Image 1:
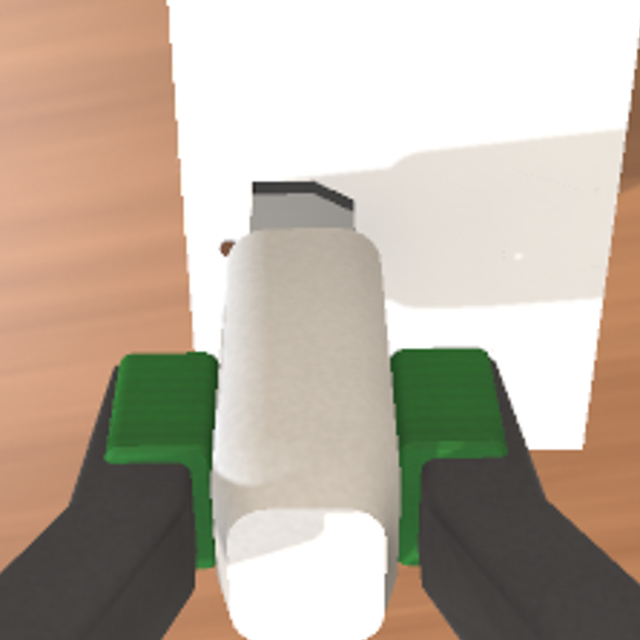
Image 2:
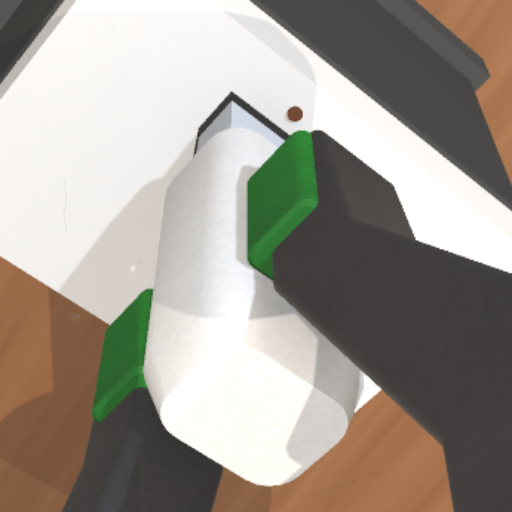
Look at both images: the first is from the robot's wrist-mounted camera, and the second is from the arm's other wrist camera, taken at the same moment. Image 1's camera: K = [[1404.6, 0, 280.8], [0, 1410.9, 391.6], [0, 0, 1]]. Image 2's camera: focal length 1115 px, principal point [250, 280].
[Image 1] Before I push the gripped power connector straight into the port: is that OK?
Yes. It's lined up and straight, so push it straight in.
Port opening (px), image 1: [304, 246]
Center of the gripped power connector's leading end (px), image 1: [303, 256]
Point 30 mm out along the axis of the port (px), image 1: [306, 411]
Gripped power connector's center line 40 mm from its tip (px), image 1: [306, 499]
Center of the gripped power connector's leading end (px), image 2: [253, 166]
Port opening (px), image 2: [252, 158]
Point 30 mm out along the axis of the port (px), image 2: [254, 287]
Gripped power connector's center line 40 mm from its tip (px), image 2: [254, 354]
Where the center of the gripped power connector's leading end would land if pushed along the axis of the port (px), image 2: [253, 158]
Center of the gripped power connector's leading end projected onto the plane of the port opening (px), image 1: [303, 246]
